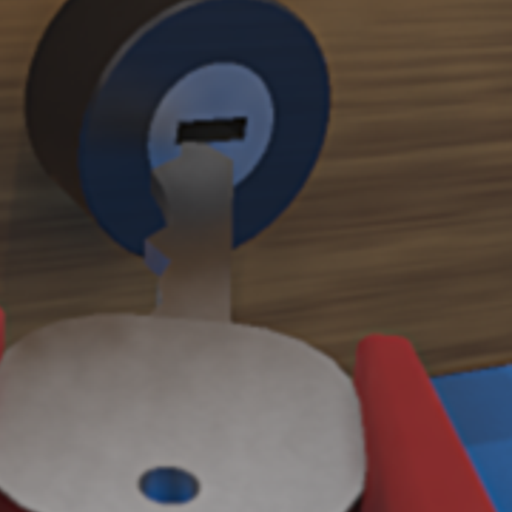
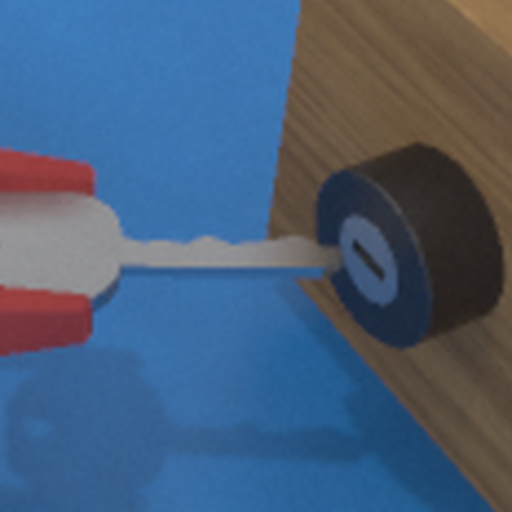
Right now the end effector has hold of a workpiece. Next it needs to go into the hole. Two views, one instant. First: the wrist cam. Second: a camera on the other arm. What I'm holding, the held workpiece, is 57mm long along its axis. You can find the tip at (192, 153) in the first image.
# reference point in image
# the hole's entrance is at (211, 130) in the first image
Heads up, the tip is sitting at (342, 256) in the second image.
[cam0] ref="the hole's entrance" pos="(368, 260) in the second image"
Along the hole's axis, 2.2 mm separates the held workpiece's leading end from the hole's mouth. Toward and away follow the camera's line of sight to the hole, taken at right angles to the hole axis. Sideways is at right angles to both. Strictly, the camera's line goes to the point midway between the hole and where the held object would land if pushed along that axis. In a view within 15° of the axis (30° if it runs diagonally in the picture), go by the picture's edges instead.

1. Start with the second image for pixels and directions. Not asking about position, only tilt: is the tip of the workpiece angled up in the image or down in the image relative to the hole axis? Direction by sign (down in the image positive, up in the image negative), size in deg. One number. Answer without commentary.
22
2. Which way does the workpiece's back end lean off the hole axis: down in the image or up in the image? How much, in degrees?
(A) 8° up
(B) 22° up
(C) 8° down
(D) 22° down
B
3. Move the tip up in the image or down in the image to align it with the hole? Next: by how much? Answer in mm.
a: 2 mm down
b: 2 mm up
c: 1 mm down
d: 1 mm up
a
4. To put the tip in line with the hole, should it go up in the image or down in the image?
down
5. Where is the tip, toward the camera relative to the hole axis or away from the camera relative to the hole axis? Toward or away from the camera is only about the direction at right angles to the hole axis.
away
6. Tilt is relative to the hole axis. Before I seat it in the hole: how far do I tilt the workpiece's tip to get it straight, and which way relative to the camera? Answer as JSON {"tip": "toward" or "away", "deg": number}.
{"tip": "away", "deg": 21}
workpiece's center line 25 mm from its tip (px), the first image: (183, 290)
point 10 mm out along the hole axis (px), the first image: (266, 175)
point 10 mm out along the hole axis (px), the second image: (310, 283)
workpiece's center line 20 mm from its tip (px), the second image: (202, 255)
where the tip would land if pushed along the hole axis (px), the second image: (355, 251)
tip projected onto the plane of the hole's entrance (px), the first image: (181, 143)
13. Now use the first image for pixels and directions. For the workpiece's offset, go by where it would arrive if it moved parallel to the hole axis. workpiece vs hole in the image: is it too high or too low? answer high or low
low
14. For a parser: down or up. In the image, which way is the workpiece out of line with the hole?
down
